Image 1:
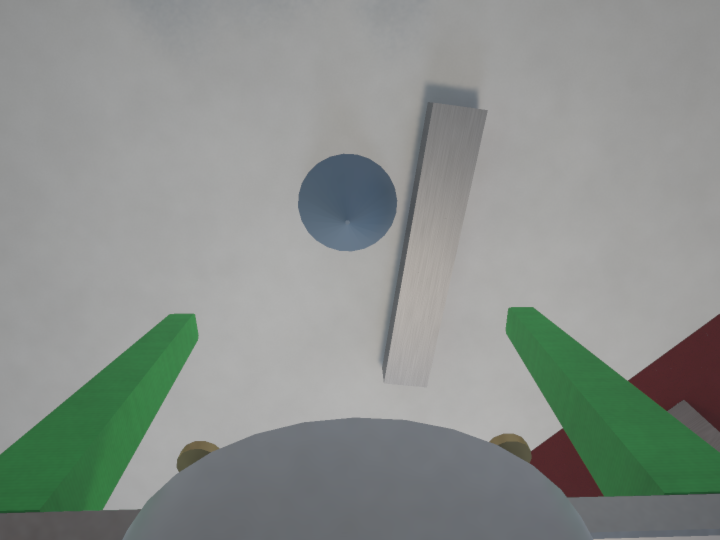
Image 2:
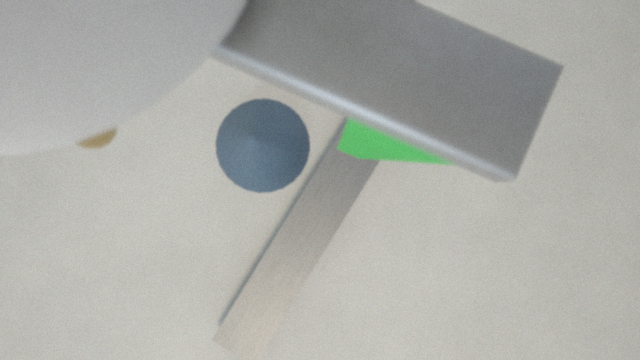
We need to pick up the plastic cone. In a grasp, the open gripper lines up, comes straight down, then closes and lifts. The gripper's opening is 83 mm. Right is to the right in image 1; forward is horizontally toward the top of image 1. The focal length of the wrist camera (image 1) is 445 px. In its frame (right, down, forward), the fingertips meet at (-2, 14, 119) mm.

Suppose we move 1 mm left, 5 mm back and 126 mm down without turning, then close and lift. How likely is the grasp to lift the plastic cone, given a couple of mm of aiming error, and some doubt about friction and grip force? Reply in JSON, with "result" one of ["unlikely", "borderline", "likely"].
{"result": "borderline"}

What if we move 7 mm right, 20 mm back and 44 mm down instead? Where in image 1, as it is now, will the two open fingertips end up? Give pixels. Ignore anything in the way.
(260, 314) and (481, 310)

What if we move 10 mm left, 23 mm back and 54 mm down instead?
(223, 312) and (431, 308)

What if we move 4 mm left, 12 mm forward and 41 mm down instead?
(219, 235) and (461, 231)

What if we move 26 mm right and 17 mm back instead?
(298, 376) and (590, 370)

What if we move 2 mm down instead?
(199, 321) and (504, 315)

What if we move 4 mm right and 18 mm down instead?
(229, 296) and (500, 291)

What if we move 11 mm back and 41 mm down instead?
(237, 298) and (466, 294)

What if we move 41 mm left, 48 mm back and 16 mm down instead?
(107, 428) and (354, 423)
